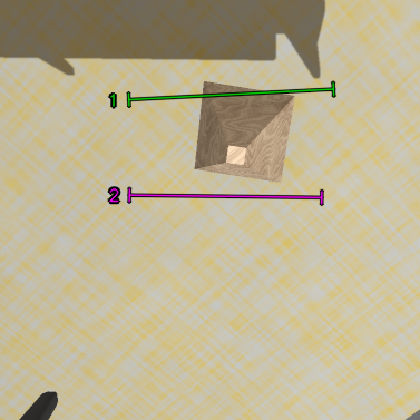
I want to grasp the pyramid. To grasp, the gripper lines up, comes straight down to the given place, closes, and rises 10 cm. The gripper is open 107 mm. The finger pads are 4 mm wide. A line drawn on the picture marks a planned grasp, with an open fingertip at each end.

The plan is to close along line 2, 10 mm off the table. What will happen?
The fingers miss it, and close on air.
